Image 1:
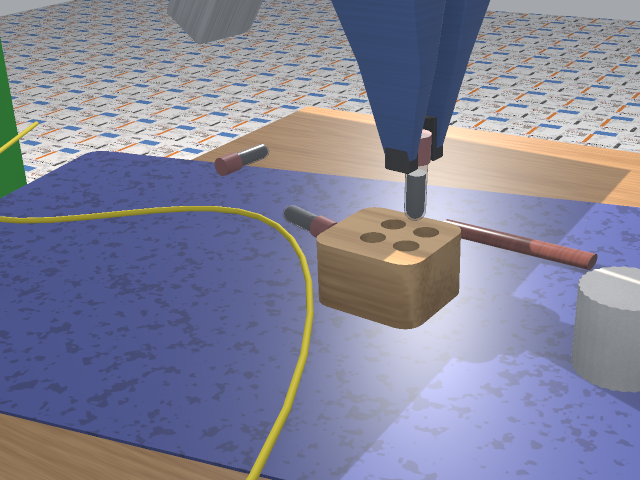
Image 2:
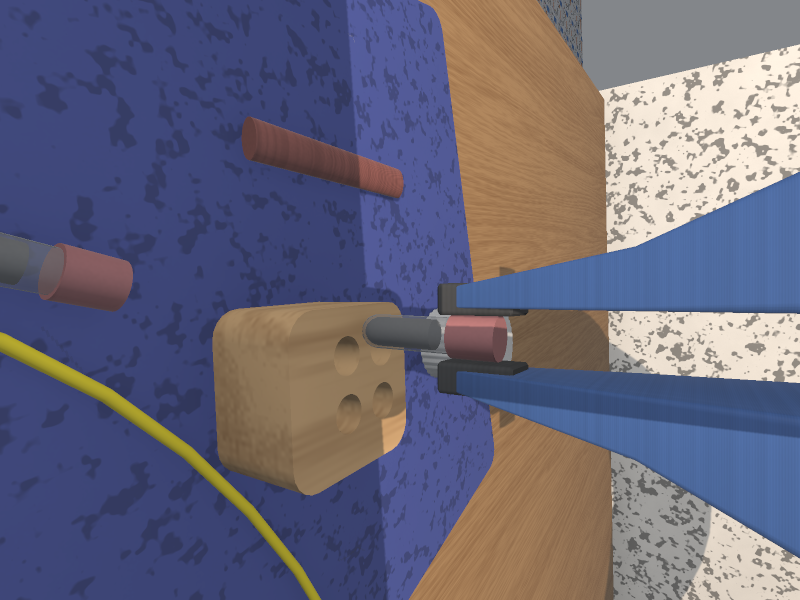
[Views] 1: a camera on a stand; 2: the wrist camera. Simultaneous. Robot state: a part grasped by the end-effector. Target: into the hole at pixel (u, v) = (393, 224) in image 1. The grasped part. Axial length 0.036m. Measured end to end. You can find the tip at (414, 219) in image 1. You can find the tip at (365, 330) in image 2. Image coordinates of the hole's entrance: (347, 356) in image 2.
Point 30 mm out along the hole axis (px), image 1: (393, 152)
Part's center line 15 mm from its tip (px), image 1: (415, 185)
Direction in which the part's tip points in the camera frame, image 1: [0.02, 0.89, 0.45]
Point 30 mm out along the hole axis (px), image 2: (454, 365)
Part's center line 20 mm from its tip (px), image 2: (434, 334)
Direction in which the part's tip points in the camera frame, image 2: [-0.86, -0.02, 0.51]
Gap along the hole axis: 1.2 mm
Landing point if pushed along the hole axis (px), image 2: (361, 329)
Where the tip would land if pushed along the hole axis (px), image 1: (414, 222)
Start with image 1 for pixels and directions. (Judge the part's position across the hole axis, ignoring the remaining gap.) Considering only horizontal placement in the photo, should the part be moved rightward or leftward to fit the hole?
It should be moved leftward.
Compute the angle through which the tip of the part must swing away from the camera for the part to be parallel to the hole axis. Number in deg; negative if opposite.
-3
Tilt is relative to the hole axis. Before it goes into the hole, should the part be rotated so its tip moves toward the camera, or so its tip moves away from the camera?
It should be rotated so its tip moves toward the camera.
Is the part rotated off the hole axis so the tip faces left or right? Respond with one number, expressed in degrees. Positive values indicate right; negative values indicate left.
-2
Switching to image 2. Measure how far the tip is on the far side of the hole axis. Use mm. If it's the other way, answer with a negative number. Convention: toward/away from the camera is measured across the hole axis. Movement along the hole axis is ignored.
5.1
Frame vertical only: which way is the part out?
Toward the top
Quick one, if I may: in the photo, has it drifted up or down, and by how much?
Up, 6.9 mm
